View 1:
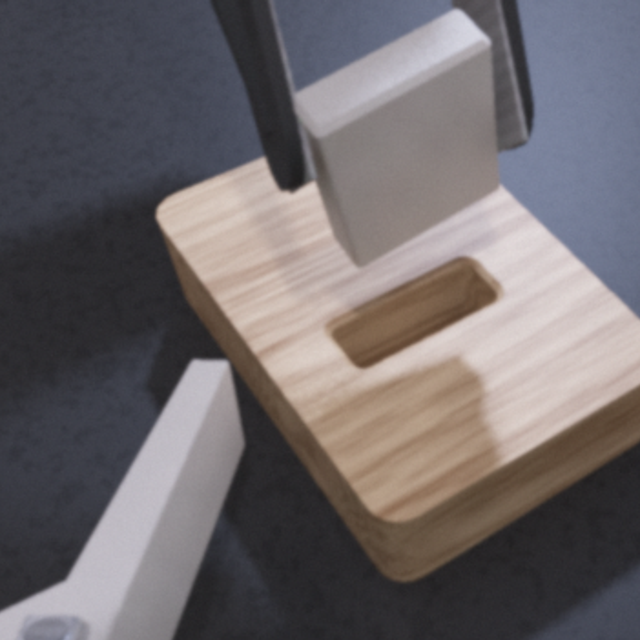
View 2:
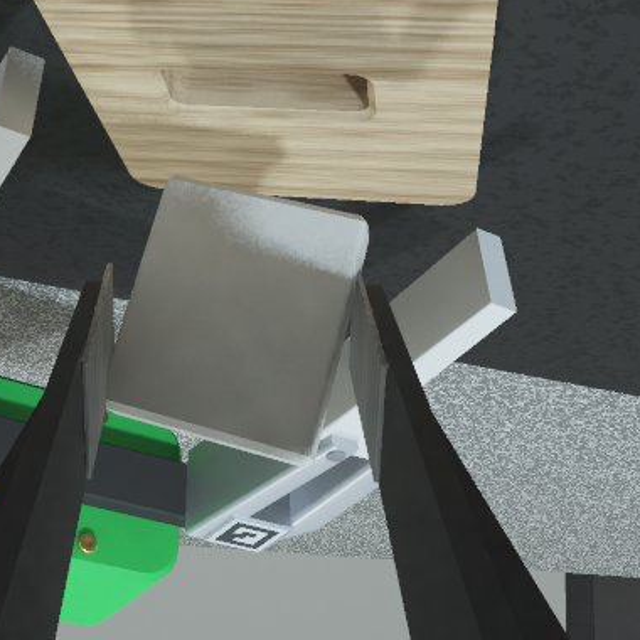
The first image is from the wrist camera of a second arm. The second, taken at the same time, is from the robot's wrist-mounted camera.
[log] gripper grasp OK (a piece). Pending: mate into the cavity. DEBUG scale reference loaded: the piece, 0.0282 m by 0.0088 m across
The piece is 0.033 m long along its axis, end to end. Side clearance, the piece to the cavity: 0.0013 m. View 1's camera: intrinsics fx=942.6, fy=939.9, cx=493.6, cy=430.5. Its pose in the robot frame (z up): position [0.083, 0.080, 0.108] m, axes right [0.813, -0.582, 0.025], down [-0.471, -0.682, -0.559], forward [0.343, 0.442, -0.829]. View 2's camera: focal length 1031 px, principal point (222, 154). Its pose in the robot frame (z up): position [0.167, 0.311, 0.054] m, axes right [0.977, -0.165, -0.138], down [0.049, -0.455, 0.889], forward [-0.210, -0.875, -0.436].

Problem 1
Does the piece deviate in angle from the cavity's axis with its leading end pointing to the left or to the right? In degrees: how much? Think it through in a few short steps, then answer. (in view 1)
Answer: Leading end at (418, 214)
30 mm back along its center line: (391, 80)
If it were straight, that would be at (409, 55)
The difference has a component of 18.9 px to the left
At about 7.17 px/mm, that's 18.9 / 7.17 = 2.6 mm
Its rear end leans asin(2.6 / 30) = 5° that way, so its leading end points to the right
Answer: Right, 5°
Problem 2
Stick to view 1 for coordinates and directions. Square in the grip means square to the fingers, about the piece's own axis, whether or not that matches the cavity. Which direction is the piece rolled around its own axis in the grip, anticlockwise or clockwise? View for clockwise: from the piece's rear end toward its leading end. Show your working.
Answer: Across its leading end, its midline runs from (351, 252) to (483, 177)
Square in the fingers, that would run from (345, 243) to (489, 186)
So it's rolled about 10° anticlockwise
Answer: Anticlockwise
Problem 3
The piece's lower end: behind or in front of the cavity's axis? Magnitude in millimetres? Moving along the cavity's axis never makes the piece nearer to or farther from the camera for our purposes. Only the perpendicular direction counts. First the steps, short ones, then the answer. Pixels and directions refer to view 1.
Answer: View 1: leading end at (418, 214), cavity at (415, 310)
View 2: leading end at (269, 203), cavity at (263, 95)
Let g be the gap along the axis, d the offset away from view 1's camera, and s the offset to the right in view 1
s ≈ 1.4 mm
In view 1 it looks 16.0 mm out along the axis: 0.66 g + 0.75 d = 16.0
In view 2 it looks 14.6 mm out along the axis: 0.87 g - 0.46 d + 0.16 s = 14.6
Solving: g = 19.0 mm, d = 4.6 mm
Answer: Behind, 4.6 mm
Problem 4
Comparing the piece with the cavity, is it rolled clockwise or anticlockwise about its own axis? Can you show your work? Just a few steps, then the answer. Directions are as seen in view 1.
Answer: Across its leading end, its midline runs from (351, 252) to (483, 177)
Matched to the cavity, that would run from (352, 254) to (481, 175)
So it's rolled about 2° clockwise
Answer: Clockwise
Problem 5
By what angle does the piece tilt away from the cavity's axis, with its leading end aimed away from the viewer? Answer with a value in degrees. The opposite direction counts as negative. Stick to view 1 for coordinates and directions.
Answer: +9
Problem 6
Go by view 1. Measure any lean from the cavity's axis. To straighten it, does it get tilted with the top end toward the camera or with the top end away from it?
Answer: Top away
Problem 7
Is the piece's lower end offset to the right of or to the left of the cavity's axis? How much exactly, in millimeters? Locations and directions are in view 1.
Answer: Right, 1.4 mm
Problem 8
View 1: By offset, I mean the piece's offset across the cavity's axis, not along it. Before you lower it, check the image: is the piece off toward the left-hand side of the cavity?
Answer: No
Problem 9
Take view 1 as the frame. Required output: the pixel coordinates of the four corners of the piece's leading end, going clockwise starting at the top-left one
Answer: (340, 238), (471, 164), (494, 190), (361, 266)
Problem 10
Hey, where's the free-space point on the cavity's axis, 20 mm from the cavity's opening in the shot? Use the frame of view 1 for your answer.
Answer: (410, 229)
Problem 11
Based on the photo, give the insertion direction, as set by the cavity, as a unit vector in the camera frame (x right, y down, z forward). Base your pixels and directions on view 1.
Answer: [-0.03, 0.56, 0.83]
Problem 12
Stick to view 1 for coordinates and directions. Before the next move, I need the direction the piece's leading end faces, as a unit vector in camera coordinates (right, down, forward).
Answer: [0.05, 0.41, 0.91]
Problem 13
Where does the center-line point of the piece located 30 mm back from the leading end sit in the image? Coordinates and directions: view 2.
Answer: (209, 417)
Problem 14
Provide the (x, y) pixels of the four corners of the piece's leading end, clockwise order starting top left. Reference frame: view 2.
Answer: (175, 175), (361, 215), (363, 231), (185, 191)
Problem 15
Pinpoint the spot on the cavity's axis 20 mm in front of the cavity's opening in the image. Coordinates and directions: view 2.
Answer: (246, 218)
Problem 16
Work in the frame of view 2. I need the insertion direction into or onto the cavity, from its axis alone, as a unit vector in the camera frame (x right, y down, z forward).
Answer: [0.14, -0.89, 0.44]
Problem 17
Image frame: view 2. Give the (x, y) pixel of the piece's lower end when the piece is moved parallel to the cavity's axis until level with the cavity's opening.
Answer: (285, 85)
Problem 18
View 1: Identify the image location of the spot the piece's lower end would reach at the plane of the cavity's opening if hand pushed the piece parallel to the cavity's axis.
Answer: (422, 291)
